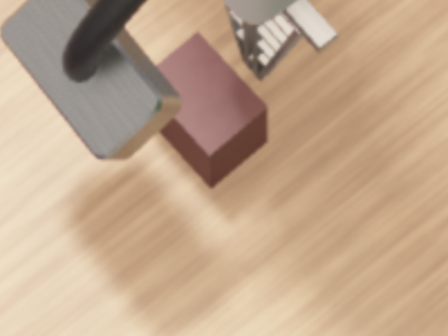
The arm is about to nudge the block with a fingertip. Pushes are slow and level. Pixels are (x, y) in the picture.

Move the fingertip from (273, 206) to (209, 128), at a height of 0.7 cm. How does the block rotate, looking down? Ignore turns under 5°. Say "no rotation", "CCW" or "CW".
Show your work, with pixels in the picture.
In the picture, it goes mostly up.
The center of mass is at (204, 111). Projected to the push's height, it's at (205, 123).
The push's line passes through the center of mass.
Pushing up, through the center of mass, slides it with almost no turn.
Answer: no rotation
